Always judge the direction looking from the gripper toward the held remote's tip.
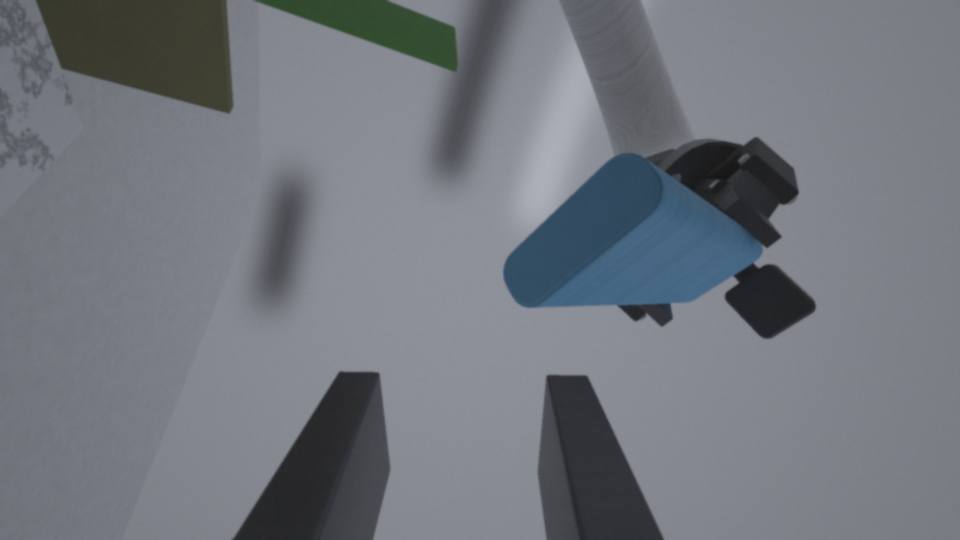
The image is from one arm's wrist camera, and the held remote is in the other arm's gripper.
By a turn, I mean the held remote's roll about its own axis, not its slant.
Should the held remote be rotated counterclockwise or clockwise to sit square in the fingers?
Clockwise
